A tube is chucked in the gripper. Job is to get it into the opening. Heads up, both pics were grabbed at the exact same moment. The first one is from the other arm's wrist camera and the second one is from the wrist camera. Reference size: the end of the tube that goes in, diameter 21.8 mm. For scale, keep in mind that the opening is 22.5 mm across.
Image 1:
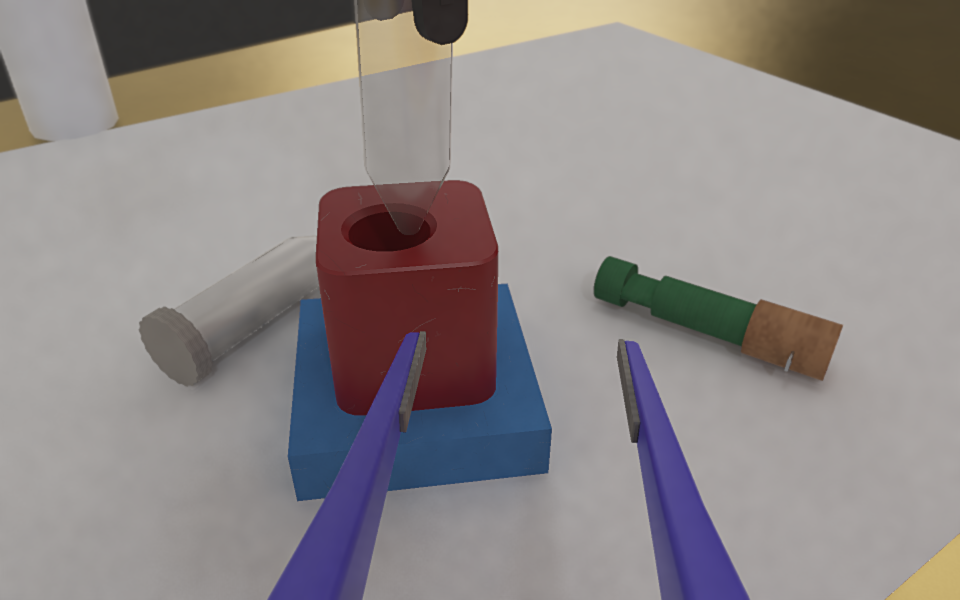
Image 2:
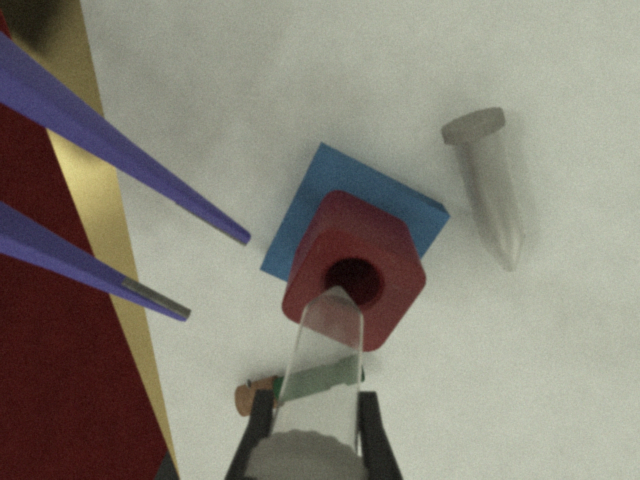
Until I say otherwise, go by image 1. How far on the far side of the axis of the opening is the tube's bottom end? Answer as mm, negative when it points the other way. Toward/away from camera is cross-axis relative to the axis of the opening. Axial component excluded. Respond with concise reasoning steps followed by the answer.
Image 1: tip at [408, 229], opening at [389, 226]
Image 2: tip at [337, 291], opening at [352, 285]
Let g be the gap along the axis, d the offset away from image 1's camera, and s the offset to the right in image 1
s ≈ 5.2 mm
In image 1 it looks -1.2 mm out along the axis: 0.87 g + 0.5 d - 0.01 s = -1.2
In image 2 it looks -6.0 mm across the axis (right is positive): 0.86 d - 0.51 s = -6.0
Solving: g = 0.9 mm, d = -3.9 mm
=> -3.9
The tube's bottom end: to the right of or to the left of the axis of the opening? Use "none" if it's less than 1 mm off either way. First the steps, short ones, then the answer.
Tip at [408, 229], opening at [389, 226]
Gap along the axis ≈ 1.0 mm
Pushed straight in, it lands at [409, 232]
Its miss has a component of 19.4 px right
Scale that way ≈ 3.71 px/mm
Offset = 19.4 / 3.71 = 5.2 mm
=> Right
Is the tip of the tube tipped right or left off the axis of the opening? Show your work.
Tip at [408, 229]
50 mm back along its center line: [405, 44]
If it were straight, that would be at [397, 41]
The difference has a component of 7.2 px right
At about 4.4 px/mm, that's 7.2 / 4.4 = 1.6 mm
Its back end leans asin(1.6 / 50) = 2° that way, so its tip points left
=> Left
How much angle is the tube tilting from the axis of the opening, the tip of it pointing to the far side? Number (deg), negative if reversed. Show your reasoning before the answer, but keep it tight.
Tip at [408, 229]
50 mm back along its center line: [405, 44]
If it were straight, that would be at [397, 41]
The difference has a component of 3.8 px to the near side
At about 1.36 px/mm, that's 3.8 / 1.36 = 2.8 mm
Its back end leans asin(2.8 / 50) = 3° that way, so its tip points to the far side
=> 3
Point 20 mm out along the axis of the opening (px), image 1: [383, 158]
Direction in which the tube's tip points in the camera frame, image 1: [-0.04, 0.78, 0.62]
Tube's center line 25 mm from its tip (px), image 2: [331, 330]
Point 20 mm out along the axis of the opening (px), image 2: [352, 314]
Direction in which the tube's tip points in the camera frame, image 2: [0.12, -0.41, 0.90]
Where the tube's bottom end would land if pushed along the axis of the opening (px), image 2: [337, 290]
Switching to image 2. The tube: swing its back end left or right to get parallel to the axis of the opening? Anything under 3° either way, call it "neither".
Right
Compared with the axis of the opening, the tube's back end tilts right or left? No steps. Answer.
Left
